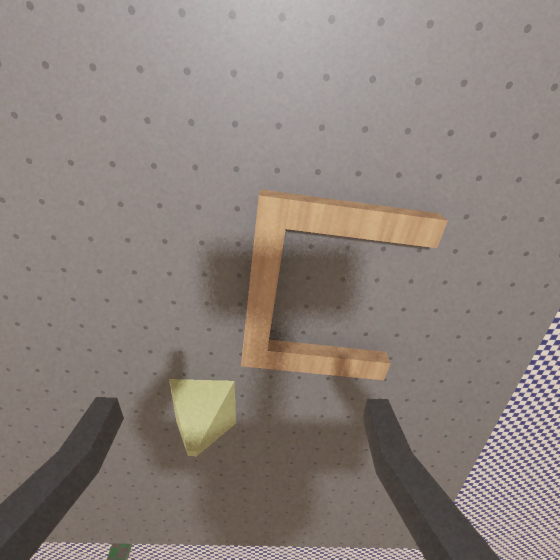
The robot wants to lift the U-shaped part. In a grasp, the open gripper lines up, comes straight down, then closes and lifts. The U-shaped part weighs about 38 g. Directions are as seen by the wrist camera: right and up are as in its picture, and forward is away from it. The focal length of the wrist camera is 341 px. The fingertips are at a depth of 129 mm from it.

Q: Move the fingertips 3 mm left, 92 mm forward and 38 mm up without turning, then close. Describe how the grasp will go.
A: It's held firmly, and lifts cleanly.
